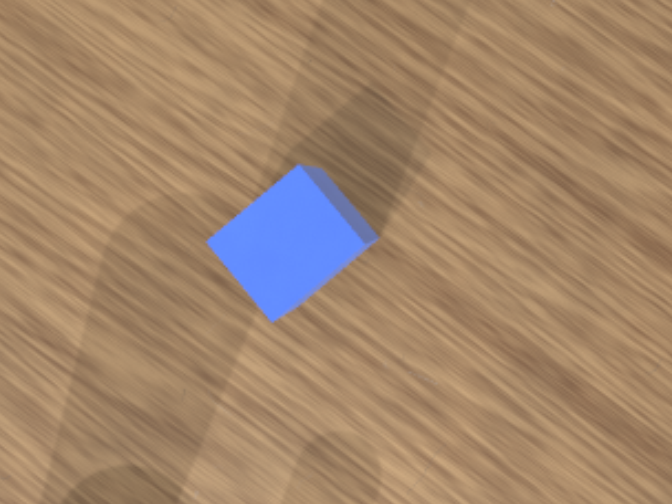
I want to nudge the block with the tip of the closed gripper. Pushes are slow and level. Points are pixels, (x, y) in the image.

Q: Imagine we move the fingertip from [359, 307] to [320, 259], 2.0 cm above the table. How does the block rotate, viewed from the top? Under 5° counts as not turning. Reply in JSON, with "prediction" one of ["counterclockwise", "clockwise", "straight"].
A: {"prediction": "straight"}
